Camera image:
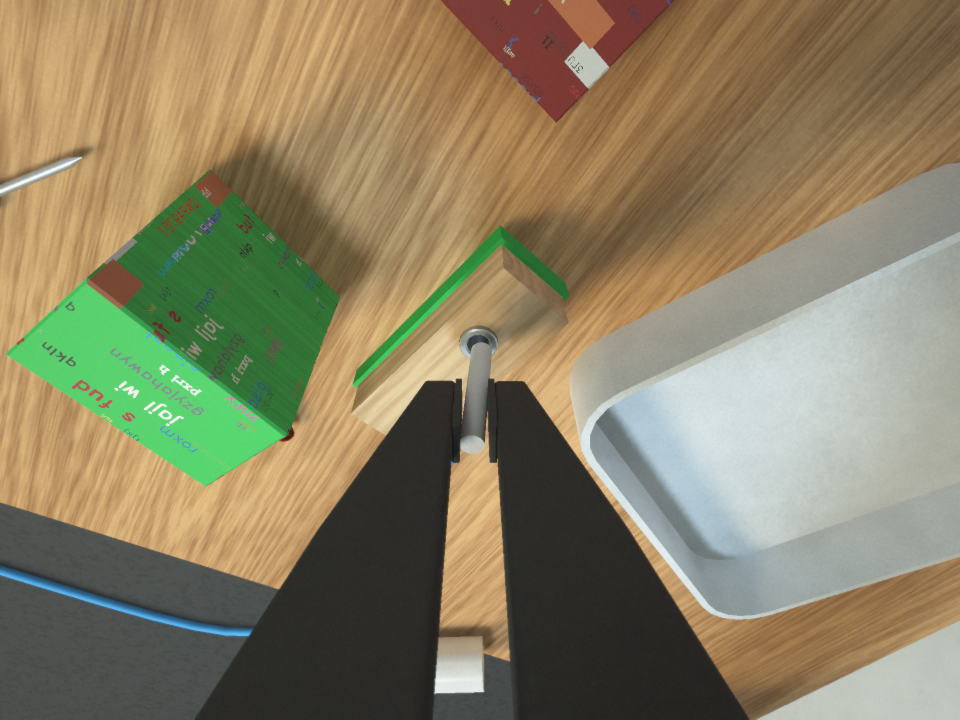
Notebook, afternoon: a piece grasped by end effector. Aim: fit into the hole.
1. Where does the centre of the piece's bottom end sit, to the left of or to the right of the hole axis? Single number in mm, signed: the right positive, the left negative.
0.8
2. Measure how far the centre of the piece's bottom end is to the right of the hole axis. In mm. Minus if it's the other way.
0.8
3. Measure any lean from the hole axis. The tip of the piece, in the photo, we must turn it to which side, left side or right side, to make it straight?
left
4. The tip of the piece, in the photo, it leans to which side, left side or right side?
right
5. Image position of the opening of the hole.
[478, 345]
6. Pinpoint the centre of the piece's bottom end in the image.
[481, 351]
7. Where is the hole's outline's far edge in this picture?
[478, 355]
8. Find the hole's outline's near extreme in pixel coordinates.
[478, 336]
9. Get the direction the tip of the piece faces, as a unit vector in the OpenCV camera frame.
[0.06, -0.59, 0.80]
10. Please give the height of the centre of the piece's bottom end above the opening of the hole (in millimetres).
2.2
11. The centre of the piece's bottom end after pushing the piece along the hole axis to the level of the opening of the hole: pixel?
[481, 346]
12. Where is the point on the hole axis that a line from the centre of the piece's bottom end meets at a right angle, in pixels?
[478, 350]
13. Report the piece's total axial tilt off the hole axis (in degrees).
4
